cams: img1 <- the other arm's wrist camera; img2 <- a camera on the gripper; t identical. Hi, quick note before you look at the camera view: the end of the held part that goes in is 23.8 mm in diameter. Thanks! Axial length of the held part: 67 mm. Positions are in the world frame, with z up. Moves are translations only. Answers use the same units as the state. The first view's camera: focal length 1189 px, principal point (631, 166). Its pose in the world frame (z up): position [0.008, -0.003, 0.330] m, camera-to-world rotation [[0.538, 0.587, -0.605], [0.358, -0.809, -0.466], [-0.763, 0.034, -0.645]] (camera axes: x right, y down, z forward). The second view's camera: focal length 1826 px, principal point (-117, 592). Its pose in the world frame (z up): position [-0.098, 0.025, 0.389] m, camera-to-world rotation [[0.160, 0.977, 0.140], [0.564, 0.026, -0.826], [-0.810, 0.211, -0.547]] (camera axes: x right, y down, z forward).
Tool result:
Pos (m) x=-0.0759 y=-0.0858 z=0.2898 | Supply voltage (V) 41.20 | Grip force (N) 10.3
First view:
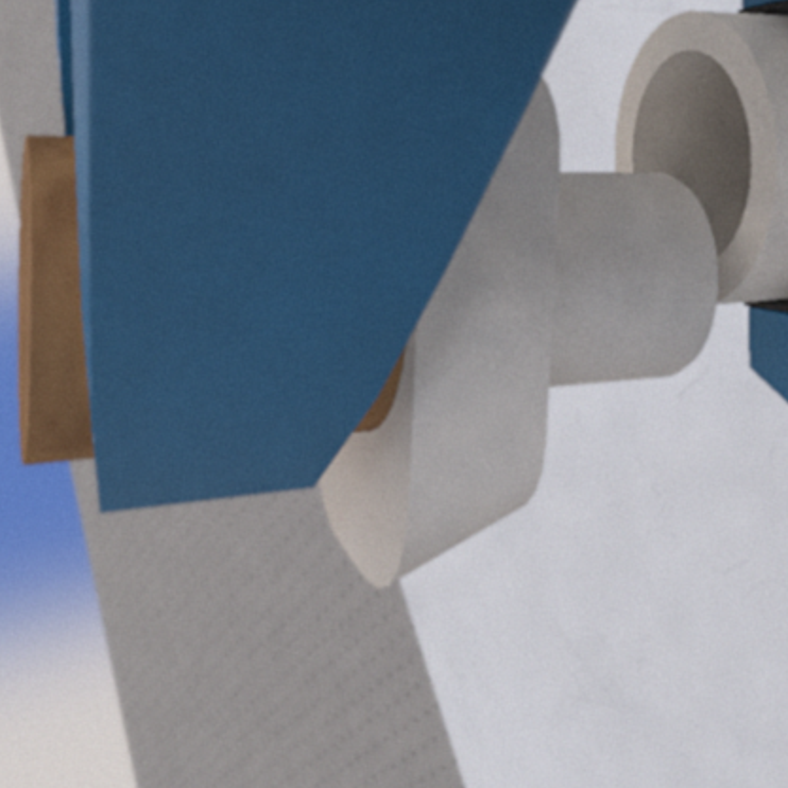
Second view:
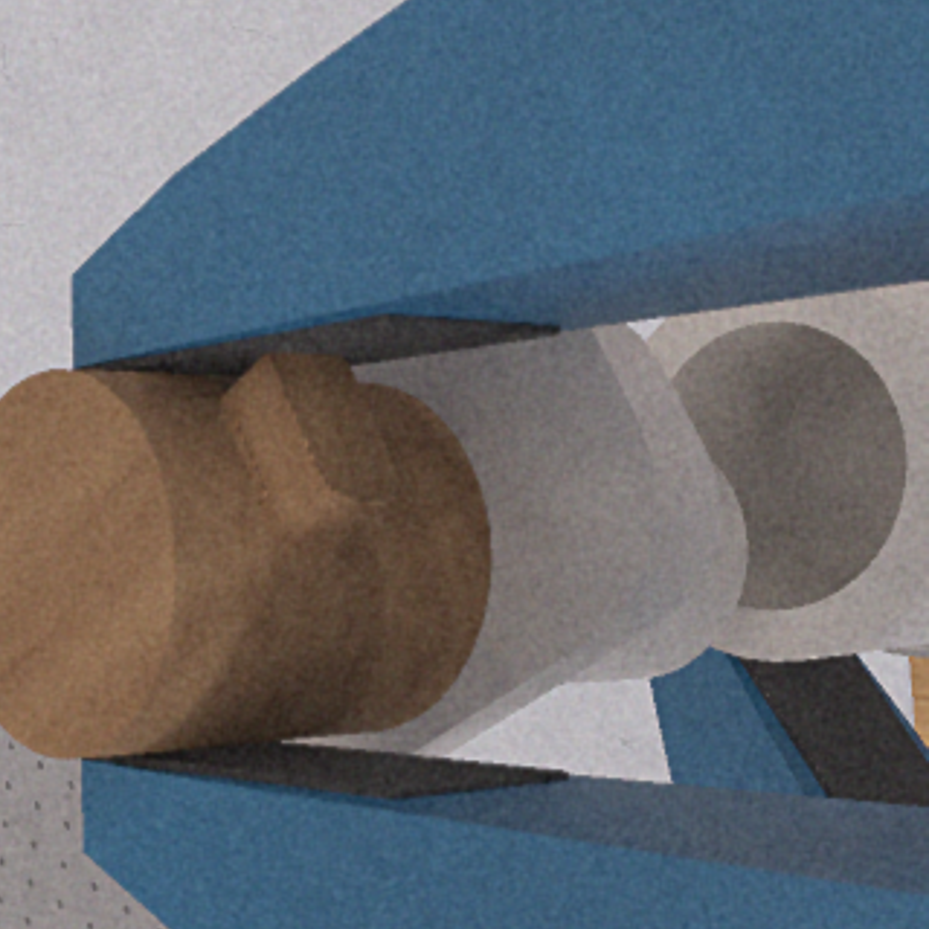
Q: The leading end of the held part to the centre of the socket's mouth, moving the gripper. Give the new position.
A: x=-0.0830 y=-0.0744 z=0.2867

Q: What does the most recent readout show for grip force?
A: 10.3 N
